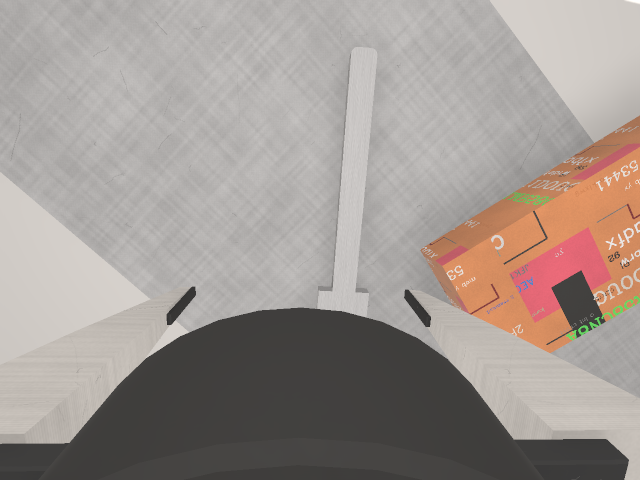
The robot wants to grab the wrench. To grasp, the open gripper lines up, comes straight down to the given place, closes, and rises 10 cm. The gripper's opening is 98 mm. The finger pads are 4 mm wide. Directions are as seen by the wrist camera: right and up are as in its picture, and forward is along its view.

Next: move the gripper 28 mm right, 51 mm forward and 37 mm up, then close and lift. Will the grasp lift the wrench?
Yes
